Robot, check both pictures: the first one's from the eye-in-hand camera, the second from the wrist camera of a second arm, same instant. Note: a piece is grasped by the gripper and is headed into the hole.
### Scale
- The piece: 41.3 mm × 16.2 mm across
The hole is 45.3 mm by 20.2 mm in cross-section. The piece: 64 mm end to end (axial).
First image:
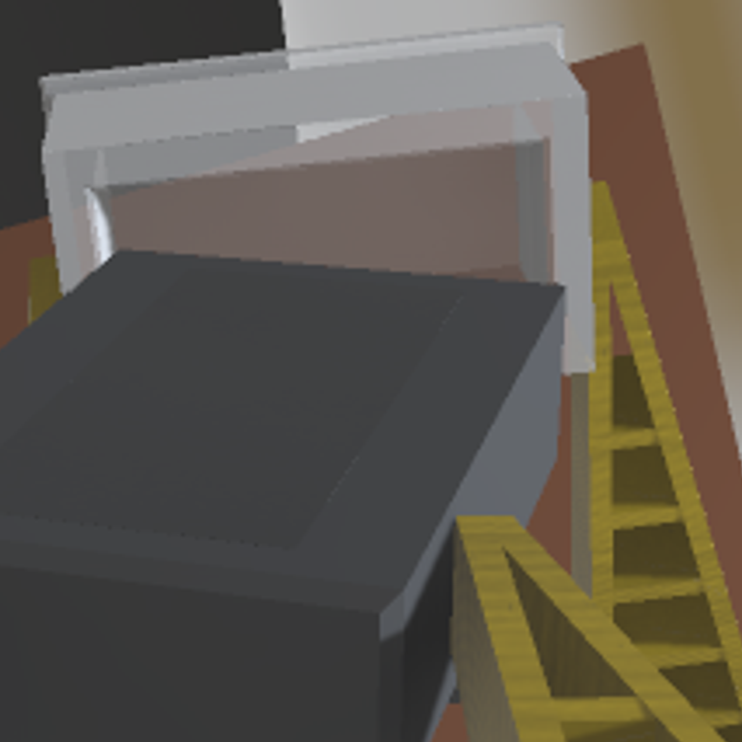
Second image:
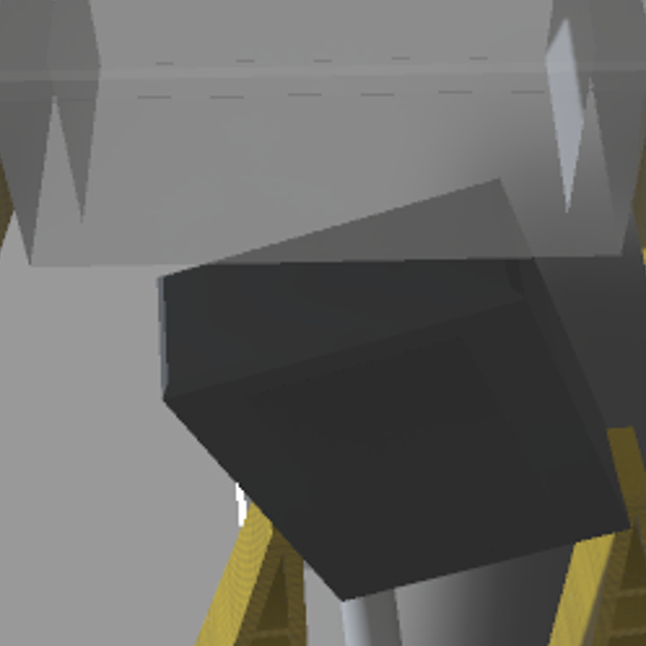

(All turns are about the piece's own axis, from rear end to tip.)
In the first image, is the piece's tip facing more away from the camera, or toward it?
Away
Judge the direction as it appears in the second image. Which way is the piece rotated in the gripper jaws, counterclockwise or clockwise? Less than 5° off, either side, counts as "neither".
neither
